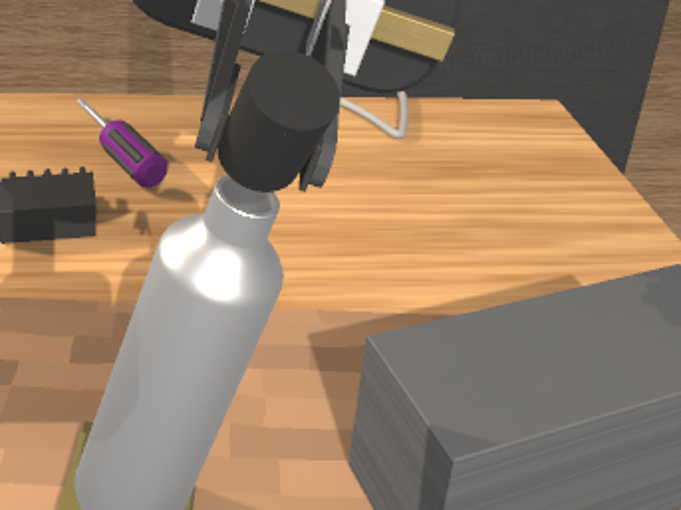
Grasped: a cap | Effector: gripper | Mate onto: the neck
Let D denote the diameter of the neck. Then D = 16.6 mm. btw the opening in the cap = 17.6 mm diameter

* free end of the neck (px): [248, 195]
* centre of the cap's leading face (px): [259, 153]
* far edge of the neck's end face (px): [254, 178]
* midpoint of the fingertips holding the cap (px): [263, 154]
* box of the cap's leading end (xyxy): [216, 117, 300, 192]
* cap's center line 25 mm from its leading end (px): [292, 93]
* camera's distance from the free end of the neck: 21.8 cm
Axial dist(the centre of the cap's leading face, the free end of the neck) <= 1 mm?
no
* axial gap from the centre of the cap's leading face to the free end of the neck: 13.4 mm
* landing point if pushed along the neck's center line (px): [240, 200]
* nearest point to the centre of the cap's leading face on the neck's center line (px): [266, 149]
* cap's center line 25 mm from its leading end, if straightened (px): [295, 61]
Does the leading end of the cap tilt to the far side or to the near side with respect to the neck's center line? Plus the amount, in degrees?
far side, 25.3°
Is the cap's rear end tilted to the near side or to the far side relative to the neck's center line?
near side
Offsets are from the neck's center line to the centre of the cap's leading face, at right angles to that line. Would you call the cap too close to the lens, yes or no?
Yes
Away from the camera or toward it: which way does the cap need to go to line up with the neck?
away
